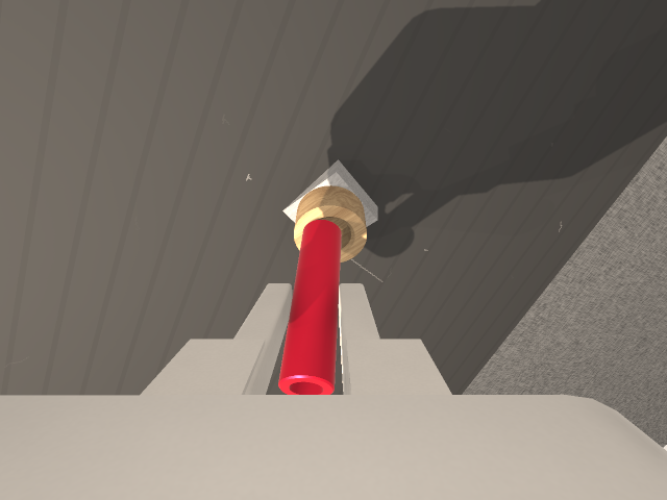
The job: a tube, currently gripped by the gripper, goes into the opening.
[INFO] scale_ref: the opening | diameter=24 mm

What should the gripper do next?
Tilt the tube's back end 3° right and 7° toward the camera, pivoting on its leading end. Shift the tube 5 mm right and 3 mm away from the camera. Then guide it straight in.
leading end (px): (322, 234)
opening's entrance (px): (330, 237)
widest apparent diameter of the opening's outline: 42 px
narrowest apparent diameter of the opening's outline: 33 px
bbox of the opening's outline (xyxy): [309, 219, 351, 253]
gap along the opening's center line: 1 mm
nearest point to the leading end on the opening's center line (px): (330, 238)
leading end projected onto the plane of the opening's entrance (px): (322, 232)
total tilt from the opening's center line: 7°
